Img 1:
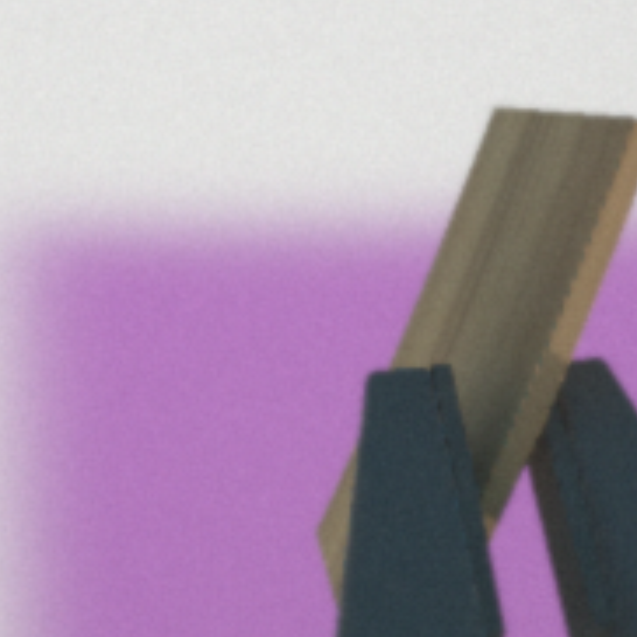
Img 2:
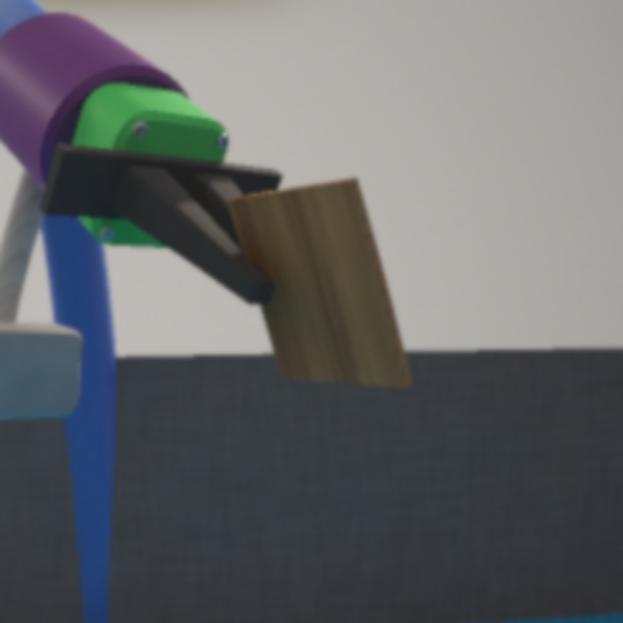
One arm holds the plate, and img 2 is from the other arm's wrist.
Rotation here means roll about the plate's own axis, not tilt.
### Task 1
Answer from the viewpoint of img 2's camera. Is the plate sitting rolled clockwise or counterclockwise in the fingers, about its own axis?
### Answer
Counterclockwise
